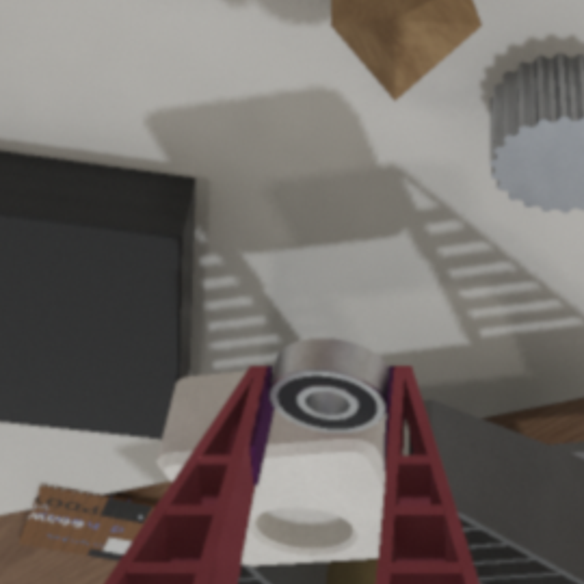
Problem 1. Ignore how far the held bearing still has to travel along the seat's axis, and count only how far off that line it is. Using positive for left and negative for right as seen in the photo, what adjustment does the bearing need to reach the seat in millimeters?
+1.2 mm

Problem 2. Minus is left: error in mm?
1.2 mm

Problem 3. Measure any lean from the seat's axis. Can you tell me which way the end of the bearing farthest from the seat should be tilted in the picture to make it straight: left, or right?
Right

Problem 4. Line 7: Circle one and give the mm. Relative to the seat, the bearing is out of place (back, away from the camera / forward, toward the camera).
Forward, toward the camera, 56.0 mm

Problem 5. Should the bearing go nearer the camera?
No

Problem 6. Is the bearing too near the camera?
Yes
